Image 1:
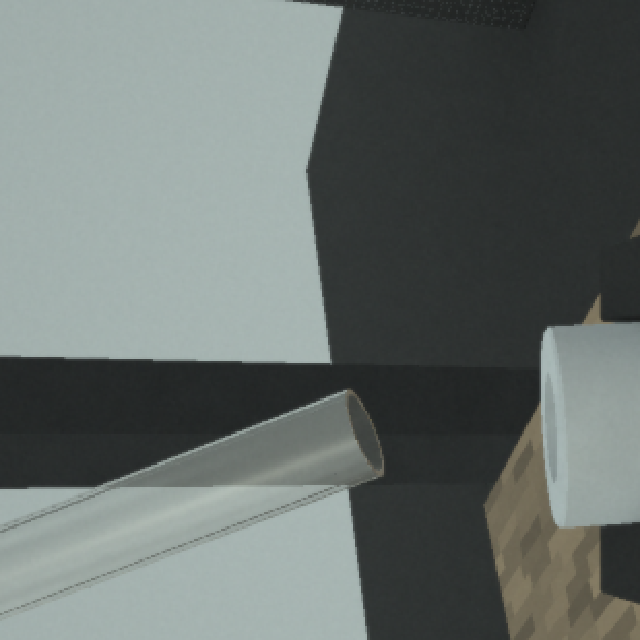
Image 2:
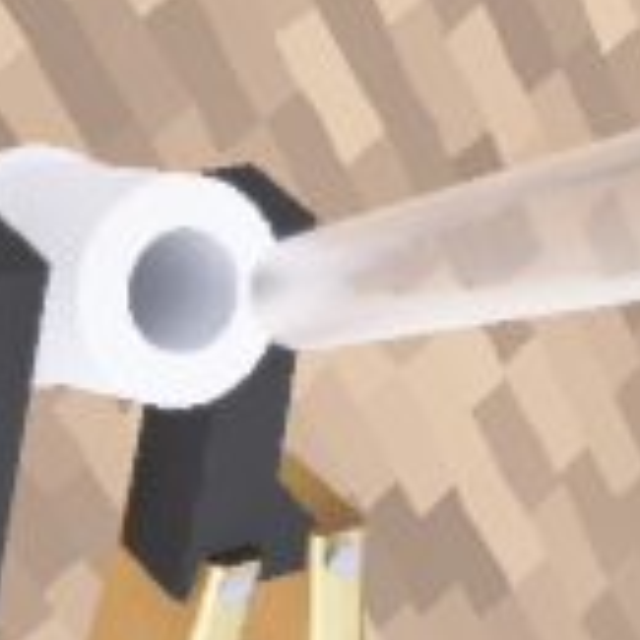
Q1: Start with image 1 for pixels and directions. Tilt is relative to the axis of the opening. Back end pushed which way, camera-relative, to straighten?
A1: Toward the camera.

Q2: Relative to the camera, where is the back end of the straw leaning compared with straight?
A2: Away from the camera

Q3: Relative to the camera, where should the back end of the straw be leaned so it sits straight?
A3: Toward the camera

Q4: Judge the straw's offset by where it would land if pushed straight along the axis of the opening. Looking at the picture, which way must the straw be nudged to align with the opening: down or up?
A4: Down

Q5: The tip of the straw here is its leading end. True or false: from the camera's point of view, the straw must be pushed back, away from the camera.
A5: False

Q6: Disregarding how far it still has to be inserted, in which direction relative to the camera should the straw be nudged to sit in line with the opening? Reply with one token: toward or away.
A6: toward

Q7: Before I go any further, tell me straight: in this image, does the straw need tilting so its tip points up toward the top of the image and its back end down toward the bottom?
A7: No
